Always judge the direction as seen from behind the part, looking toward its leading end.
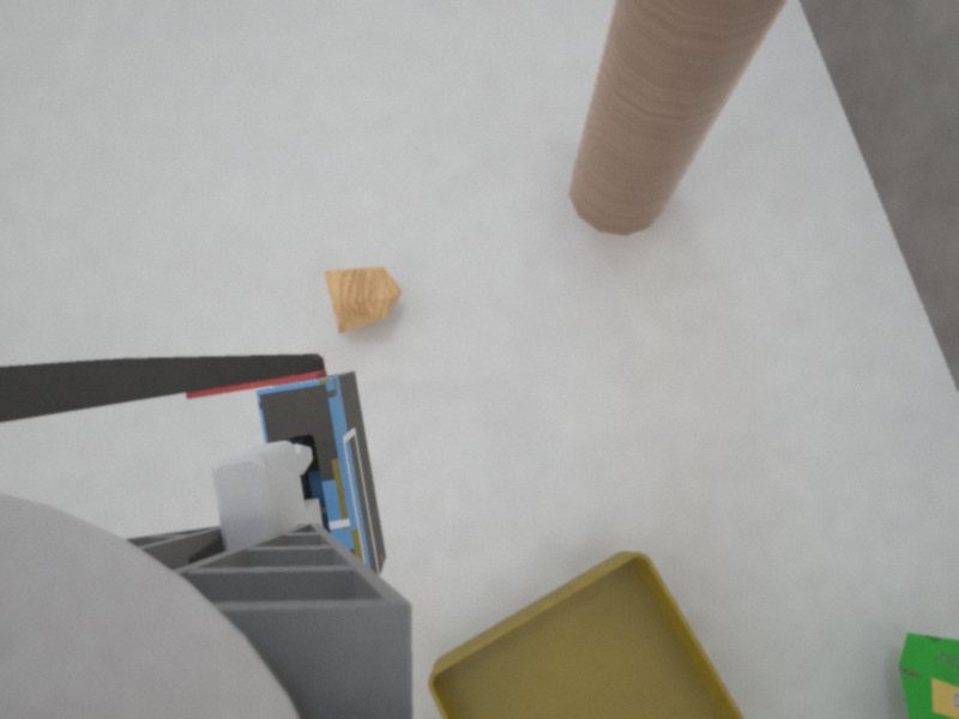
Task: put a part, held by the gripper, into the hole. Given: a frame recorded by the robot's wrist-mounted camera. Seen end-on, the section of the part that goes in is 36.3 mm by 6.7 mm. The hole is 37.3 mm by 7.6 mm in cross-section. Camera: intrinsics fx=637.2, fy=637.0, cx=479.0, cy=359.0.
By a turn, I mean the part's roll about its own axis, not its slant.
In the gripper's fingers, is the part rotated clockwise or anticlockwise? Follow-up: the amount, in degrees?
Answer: Anticlockwise, 8°
